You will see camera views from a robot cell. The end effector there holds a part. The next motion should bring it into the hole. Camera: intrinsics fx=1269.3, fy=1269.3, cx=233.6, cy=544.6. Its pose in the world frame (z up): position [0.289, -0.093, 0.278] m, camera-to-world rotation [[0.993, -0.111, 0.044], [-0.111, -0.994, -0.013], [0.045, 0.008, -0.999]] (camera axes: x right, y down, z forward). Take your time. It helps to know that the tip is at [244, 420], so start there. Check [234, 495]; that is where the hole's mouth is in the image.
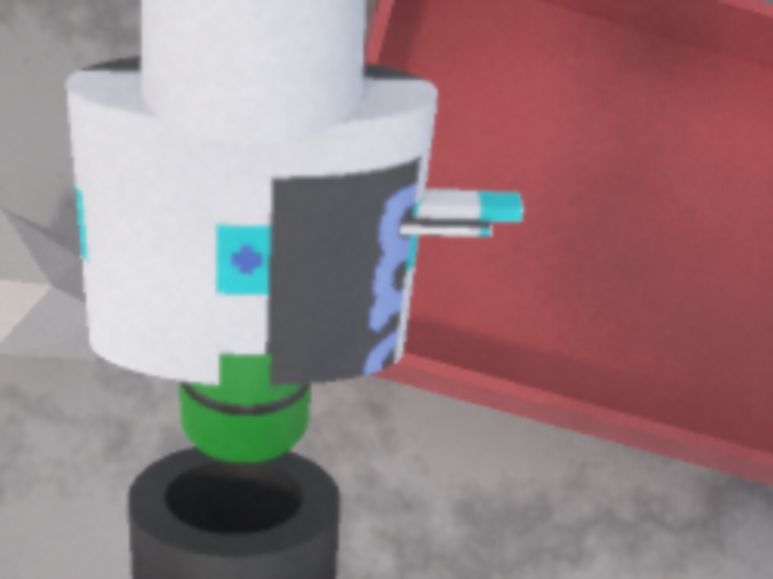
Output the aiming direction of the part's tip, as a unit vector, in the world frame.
[-0.05, -0.69, -0.72]
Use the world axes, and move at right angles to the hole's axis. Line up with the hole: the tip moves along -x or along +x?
-x
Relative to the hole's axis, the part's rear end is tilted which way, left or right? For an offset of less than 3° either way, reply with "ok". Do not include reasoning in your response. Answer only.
ok
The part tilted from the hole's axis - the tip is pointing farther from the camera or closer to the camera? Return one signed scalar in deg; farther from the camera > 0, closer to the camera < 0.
12
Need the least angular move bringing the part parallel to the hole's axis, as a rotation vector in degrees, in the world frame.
[-12, 1, 0]
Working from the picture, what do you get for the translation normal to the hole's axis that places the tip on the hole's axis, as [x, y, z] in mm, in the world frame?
[-1.3, -2.5, 3.8]
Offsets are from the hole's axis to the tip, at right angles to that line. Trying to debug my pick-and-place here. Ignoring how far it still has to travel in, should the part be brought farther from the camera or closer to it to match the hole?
Closer
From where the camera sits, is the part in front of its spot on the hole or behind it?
behind
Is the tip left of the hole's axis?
no
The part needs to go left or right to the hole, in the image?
Left
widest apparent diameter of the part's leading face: 122 px
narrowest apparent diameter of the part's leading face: 81 px
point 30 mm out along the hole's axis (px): [234, 120]
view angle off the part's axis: 49°
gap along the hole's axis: 4.4 mm
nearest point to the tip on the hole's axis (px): [234, 449]
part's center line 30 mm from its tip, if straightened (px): [246, 36]
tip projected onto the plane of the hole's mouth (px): [244, 466]
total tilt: 12°
